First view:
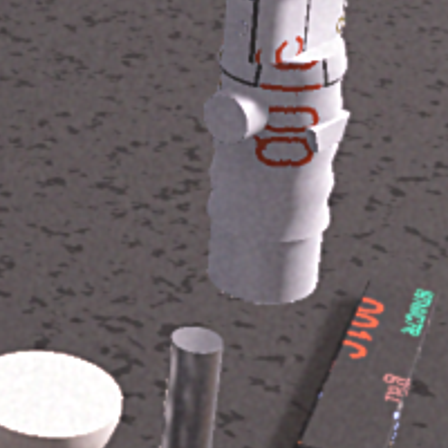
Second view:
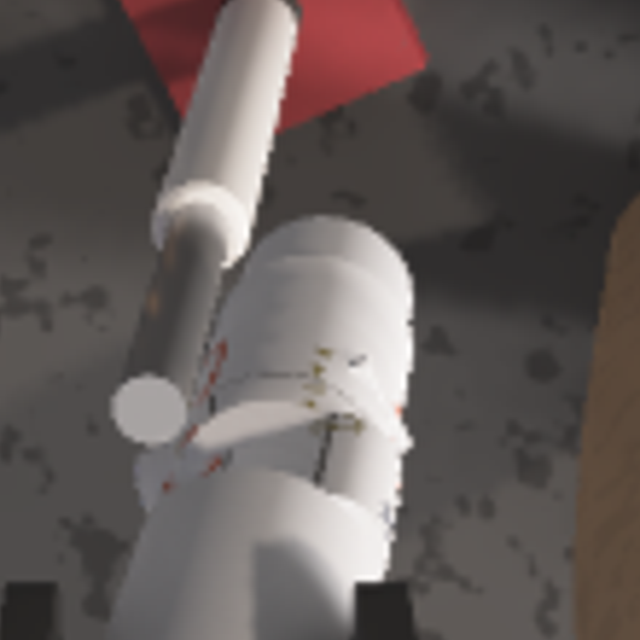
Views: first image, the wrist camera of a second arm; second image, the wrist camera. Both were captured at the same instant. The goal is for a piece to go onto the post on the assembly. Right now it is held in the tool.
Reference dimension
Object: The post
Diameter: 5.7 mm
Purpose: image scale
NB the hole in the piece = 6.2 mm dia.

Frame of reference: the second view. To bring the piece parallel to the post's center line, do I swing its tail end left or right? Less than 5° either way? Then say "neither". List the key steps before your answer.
Leading end at [326, 294]
30 mm back along its center line: [278, 482]
If it were straight, that would be at [299, 473]
The difference has a component of 17.9 px left
At about 15.75 px/mm, that's 17.9 / 15.75 = 1.1 mm
Its tail end leans asin(1.1 / 30) = 2° that way, so its leading end points right
So: neither
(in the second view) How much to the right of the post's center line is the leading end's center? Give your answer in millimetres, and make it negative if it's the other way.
11.0
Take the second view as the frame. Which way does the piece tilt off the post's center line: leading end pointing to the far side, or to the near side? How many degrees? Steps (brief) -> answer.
If it were straight, the piece would be seen about 23° from end-on
It's seen about 24° from end-on
Its tail end leans 24 - 23 = 1° to the far side, so its leading end points to the near side
So: 1° to the near side
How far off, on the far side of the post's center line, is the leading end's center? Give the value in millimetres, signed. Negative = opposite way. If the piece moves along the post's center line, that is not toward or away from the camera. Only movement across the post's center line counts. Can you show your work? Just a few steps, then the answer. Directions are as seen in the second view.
The second view: leading end at [326, 294], post at [149, 410]
The first view: leading end at [261, 277], post at [197, 339]
Let g be the gap along the axis, d the offset away from the second view's camera, and s the offset to the right in the second view
s ≈ 11.0 mm
In the second view it looks -11.8 mm out along the axis: 0.44 g + 0.9 d - 0.06 s = -11.8
In the first view it looks 8.5 mm out along the axis: 0.86 g - 0.49 d + 0.16 s = 8.5
Solving: g = 0.6 mm, d = -12.7 mm
So: -12.7
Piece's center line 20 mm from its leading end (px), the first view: [275, 129]
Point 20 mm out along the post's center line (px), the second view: [116, 531]
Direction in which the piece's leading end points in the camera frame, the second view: [0.18, -0.40, 0.90]
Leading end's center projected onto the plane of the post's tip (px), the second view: [326, 290]
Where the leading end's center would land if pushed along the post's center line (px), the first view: [260, 283]
